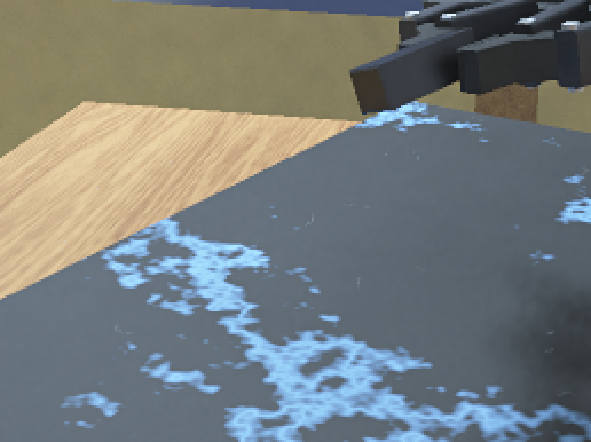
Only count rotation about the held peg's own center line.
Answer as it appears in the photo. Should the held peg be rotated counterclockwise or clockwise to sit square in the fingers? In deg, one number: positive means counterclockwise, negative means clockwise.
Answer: -12
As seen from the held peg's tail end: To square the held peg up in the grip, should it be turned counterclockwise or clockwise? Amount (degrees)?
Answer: 12° counterclockwise
